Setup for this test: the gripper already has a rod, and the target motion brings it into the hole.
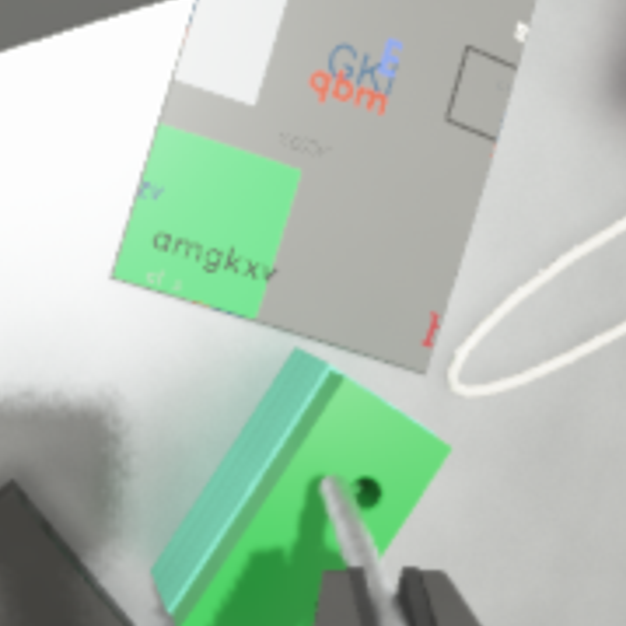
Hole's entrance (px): (365, 494)
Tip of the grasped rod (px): (334, 488)
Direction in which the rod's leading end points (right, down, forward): [0.03, -0.33, 0.94]
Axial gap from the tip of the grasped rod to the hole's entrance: 9 mm
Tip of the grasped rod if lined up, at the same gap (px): (376, 504)
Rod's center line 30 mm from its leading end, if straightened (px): (372, 530)
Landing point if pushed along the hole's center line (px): (325, 478)

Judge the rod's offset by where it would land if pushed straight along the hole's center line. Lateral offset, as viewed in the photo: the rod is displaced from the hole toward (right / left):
Left

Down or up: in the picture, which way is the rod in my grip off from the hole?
up

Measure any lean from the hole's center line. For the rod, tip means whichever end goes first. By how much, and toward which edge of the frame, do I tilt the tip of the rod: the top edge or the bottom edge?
13° toward the bottom edge

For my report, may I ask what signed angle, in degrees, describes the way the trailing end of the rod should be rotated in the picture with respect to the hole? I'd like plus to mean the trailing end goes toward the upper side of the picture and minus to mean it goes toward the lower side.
+13°
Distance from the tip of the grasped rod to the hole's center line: 7 mm
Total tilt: 13°
